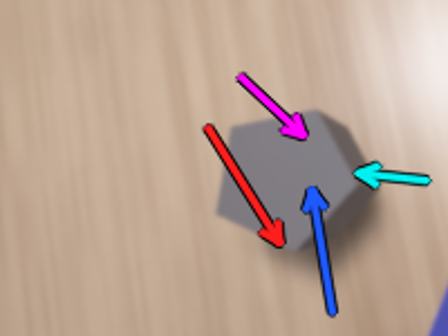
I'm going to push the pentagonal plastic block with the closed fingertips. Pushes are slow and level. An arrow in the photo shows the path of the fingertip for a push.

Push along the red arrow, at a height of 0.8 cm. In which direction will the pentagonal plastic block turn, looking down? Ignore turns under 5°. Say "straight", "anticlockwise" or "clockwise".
anticlockwise
